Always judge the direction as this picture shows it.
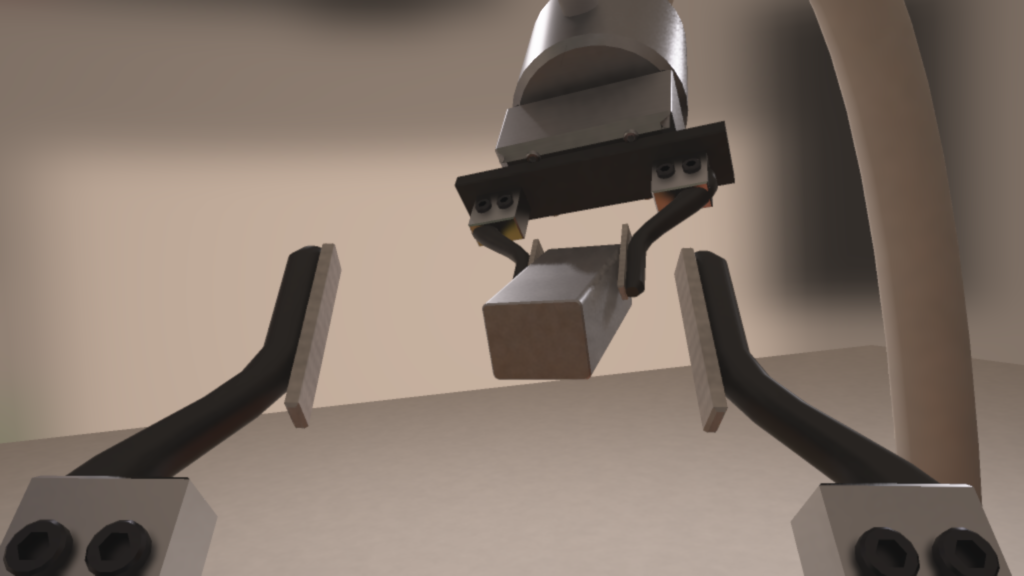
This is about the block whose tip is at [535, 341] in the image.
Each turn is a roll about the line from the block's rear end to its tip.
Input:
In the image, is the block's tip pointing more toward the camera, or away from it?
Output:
Toward
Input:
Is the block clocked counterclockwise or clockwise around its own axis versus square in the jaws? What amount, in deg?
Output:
5° clockwise
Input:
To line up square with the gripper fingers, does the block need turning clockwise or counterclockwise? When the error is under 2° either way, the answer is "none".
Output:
Counterclockwise
